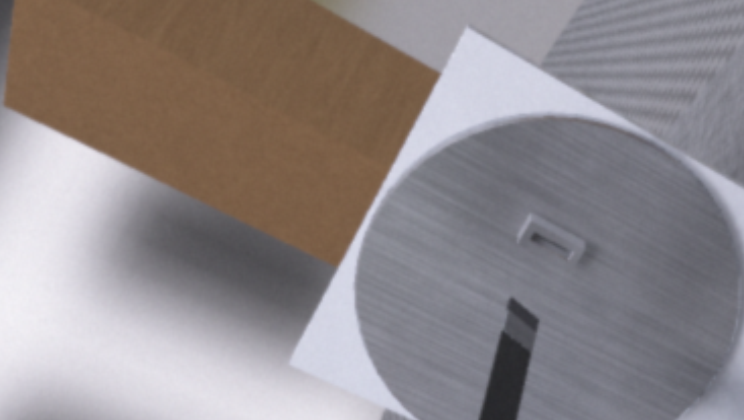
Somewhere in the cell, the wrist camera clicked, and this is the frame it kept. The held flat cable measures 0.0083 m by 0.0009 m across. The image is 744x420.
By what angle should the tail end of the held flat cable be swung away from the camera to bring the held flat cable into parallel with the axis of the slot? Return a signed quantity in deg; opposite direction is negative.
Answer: -17.5
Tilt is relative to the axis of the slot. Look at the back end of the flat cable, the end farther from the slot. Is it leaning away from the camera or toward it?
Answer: Away
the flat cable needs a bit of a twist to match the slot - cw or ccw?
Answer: ccw
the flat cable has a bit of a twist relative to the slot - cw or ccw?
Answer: cw
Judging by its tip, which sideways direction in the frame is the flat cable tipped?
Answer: Right
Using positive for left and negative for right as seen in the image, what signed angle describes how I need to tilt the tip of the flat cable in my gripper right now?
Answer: 9.1°
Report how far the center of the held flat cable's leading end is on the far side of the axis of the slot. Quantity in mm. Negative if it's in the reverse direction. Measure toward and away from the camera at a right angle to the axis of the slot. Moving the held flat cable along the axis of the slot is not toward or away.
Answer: 9.1
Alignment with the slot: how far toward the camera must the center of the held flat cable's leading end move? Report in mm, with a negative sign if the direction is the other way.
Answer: 9.1
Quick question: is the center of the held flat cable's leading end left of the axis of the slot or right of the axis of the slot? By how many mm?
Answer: left, 5.9 mm
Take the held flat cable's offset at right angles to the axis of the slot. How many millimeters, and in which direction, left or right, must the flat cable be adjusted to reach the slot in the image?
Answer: 5.9 mm, right
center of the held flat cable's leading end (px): (524, 309)
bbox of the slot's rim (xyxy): [530, 233, 572, 259]
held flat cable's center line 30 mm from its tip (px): (499, 415)
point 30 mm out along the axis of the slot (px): (553, 306)
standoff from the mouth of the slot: 12.4 mm
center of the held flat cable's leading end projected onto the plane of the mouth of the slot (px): (524, 284)
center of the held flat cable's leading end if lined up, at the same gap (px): (552, 269)
